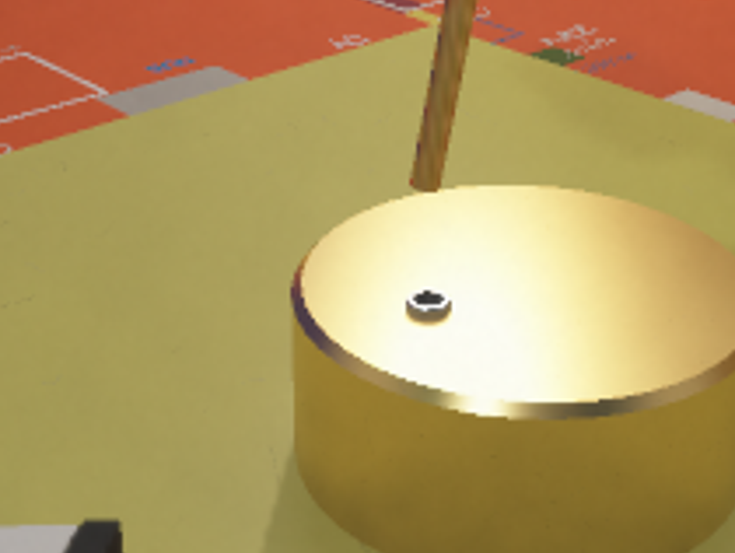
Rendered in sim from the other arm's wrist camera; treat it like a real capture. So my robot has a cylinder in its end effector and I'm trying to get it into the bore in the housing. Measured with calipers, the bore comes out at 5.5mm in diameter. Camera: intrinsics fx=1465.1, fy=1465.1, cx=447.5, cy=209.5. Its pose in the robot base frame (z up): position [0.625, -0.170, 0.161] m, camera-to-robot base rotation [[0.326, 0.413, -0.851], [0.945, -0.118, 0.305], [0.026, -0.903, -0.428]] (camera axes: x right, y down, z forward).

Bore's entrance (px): (428, 298)
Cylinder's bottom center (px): (424, 186)
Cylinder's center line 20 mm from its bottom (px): (446, 74)
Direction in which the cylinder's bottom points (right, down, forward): [-0.19, 0.92, 0.35]
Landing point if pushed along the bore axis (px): (422, 294)
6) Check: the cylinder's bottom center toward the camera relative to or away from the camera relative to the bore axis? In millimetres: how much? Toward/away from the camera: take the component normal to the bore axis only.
1.6 mm away
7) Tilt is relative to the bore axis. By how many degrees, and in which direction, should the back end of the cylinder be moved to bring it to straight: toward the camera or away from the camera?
4.7°, toward the camera
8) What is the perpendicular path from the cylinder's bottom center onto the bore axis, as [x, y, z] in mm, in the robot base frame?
[1.9, 0.6, 0.0]
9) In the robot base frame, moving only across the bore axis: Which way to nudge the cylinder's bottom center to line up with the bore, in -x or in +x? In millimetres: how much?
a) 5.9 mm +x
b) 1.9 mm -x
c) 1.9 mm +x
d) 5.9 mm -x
c
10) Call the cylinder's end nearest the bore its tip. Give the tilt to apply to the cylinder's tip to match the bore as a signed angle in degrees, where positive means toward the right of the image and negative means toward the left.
+9.2°
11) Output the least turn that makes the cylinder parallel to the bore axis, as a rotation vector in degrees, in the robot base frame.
[10, 1, 0]
